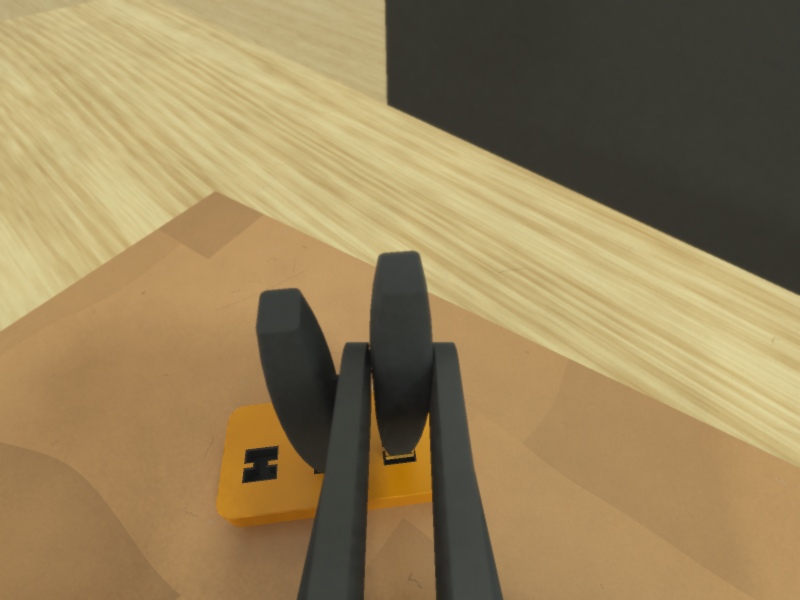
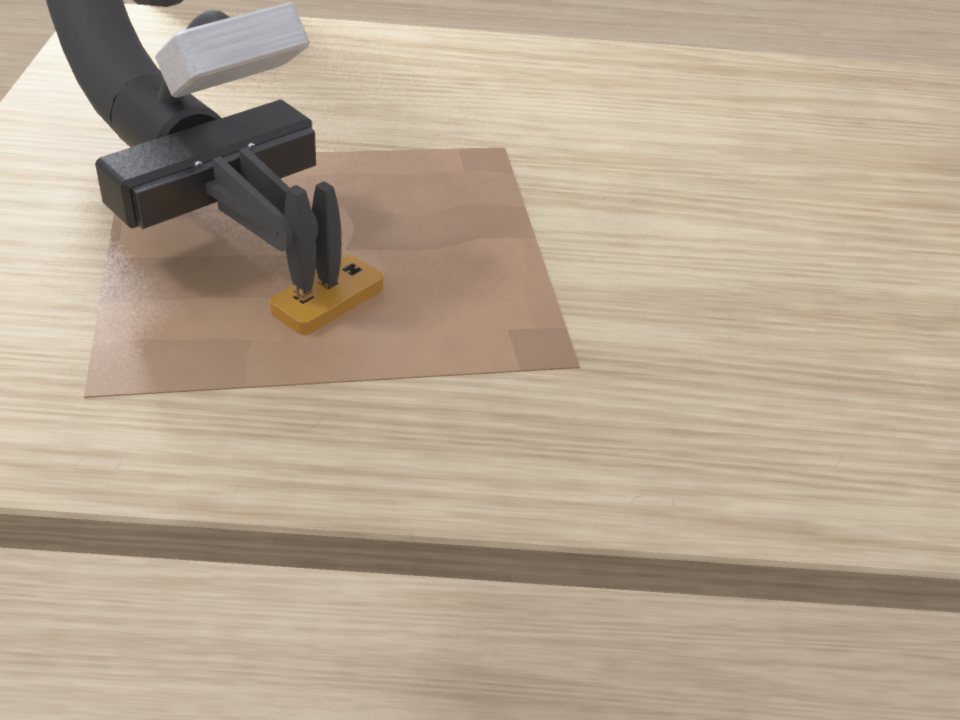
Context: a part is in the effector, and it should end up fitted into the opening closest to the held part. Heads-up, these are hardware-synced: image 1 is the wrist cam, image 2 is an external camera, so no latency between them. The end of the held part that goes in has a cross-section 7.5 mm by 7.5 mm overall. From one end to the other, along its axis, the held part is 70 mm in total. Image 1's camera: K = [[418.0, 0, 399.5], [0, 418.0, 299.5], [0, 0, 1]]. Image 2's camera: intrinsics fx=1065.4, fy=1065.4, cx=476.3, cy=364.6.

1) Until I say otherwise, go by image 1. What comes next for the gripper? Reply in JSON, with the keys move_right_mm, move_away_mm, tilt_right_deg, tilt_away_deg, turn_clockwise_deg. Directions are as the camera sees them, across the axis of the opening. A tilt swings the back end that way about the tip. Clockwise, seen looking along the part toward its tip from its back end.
{"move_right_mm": 0.1, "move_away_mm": -0.1, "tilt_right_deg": 0, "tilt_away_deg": 0, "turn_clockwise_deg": 0}
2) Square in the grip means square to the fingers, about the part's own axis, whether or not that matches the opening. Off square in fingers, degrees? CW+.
-7°
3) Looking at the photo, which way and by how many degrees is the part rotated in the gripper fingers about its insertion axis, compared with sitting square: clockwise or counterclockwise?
counterclockwise, 7°
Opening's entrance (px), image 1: (398, 447)
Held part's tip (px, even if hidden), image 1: (398, 446)
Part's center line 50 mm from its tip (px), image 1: (400, 346)
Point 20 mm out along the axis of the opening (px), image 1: (398, 416)
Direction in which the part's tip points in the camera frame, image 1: [-0.01, 0.64, 0.77]
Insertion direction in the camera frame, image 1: [0.00, 0.64, 0.77]
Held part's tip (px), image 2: (303, 296)
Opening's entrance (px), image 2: (303, 297)
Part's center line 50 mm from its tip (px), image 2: (298, 222)
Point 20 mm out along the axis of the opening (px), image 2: (301, 268)
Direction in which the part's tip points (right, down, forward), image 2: [-0.06, 0.74, 0.67]
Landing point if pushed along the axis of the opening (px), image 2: (303, 297)
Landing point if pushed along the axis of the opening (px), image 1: (398, 446)
